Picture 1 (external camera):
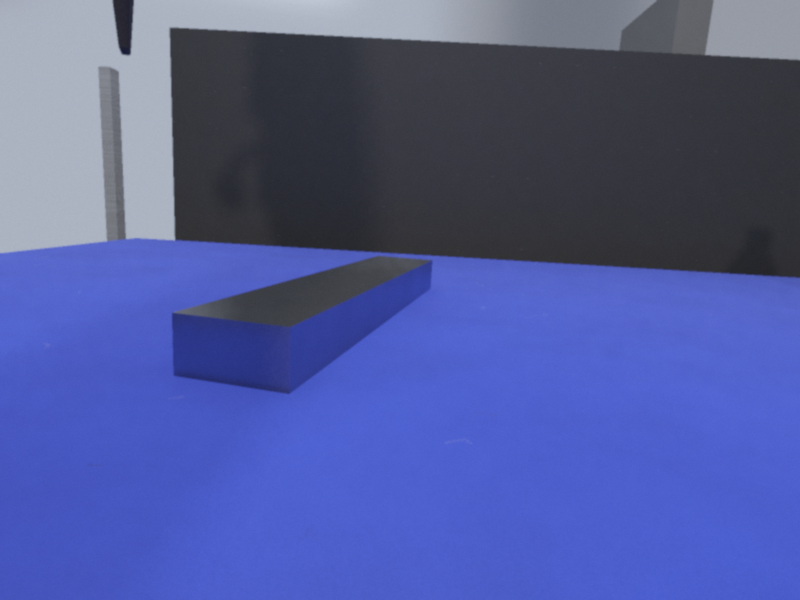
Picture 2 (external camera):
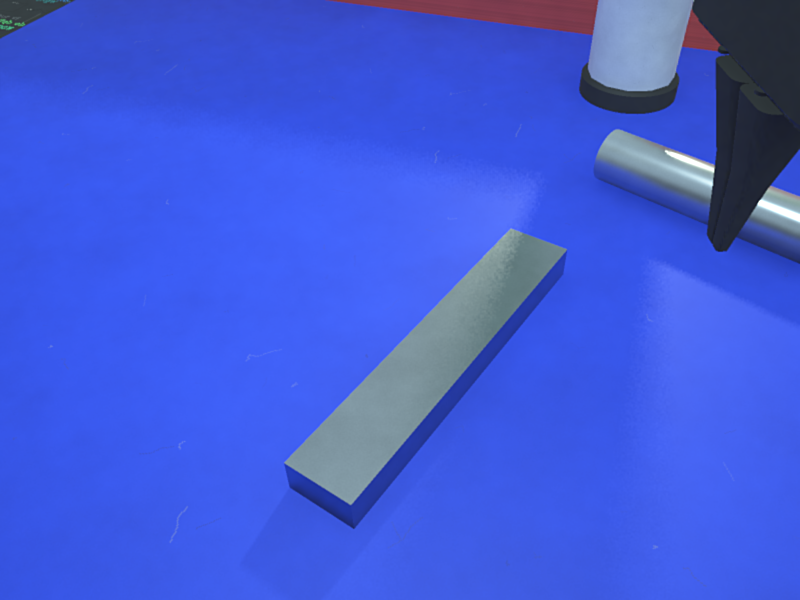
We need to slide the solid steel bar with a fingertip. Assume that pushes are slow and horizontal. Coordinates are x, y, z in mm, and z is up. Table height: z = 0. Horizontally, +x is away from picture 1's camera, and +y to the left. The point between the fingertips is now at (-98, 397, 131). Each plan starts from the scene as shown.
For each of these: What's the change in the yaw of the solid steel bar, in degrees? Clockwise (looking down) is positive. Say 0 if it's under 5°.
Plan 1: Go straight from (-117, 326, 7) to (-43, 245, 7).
16
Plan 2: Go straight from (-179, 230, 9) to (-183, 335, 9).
27
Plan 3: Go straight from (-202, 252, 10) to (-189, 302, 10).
14
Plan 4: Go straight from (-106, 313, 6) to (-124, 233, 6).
-34
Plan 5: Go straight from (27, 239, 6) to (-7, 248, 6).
0
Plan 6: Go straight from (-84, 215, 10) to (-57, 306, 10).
-32
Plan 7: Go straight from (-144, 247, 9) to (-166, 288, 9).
13
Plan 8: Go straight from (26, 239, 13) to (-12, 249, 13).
0
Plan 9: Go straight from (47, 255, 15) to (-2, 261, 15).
0
